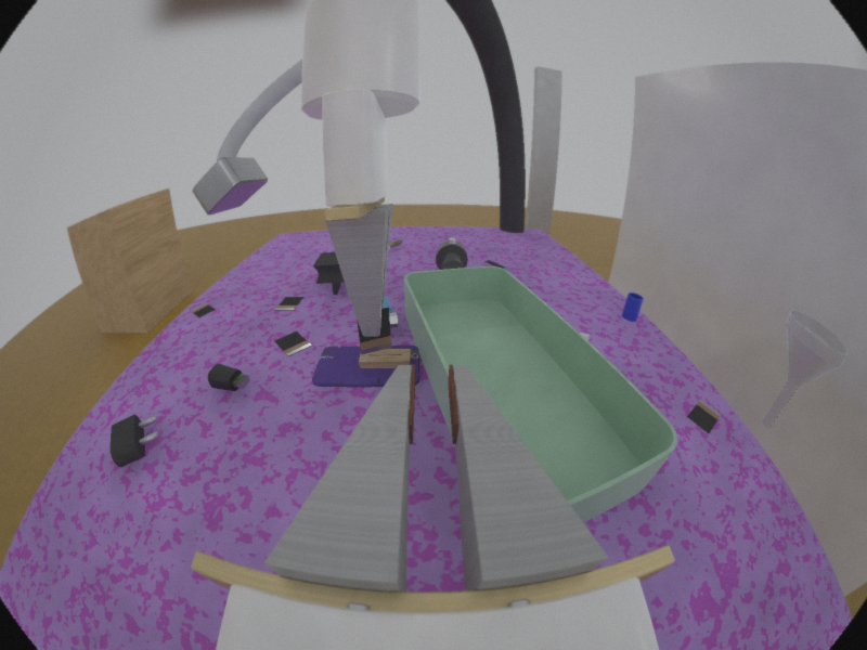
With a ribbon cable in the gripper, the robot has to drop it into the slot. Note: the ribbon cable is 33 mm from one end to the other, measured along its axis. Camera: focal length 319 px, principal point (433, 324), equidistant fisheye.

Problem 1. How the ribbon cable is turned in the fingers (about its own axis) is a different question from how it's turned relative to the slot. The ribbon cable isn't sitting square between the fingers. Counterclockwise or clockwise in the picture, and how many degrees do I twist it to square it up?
Clockwise, 25°
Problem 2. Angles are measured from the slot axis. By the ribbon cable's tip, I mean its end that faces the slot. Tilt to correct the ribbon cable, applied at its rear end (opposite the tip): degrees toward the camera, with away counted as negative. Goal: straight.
5°
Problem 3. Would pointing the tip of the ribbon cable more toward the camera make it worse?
Yes
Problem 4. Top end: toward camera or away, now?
away
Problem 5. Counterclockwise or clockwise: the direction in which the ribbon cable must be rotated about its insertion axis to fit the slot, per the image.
clockwise
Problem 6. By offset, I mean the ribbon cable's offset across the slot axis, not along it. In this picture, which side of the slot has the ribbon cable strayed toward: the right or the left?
It has strayed toward the left.
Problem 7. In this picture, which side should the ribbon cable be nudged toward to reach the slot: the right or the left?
It should be nudged toward the right.
